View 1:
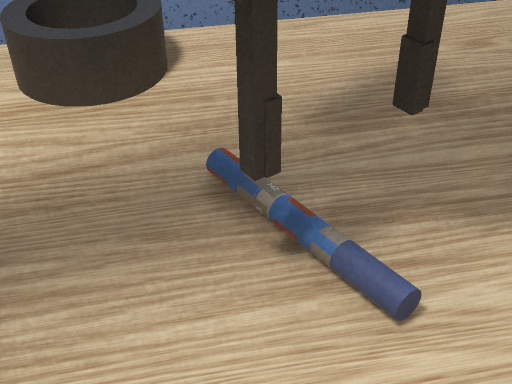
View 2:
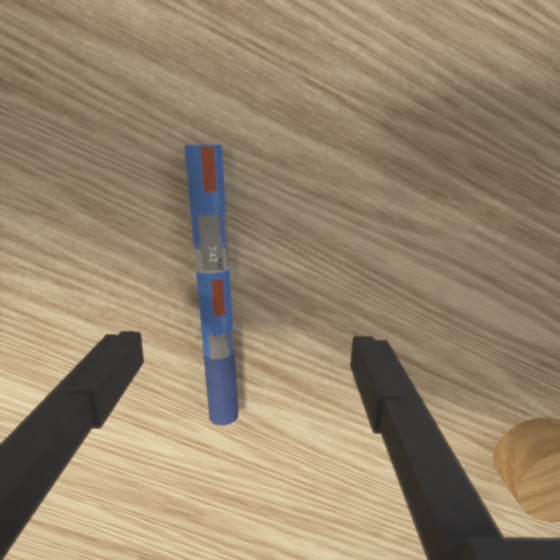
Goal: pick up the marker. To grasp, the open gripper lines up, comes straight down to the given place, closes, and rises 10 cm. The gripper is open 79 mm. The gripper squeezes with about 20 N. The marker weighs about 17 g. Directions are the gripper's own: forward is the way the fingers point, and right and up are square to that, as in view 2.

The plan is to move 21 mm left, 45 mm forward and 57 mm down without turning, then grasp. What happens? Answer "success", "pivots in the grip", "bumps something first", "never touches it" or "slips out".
success

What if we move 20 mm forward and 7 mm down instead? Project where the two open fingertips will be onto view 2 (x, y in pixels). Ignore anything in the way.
[160, 339] and [341, 343]
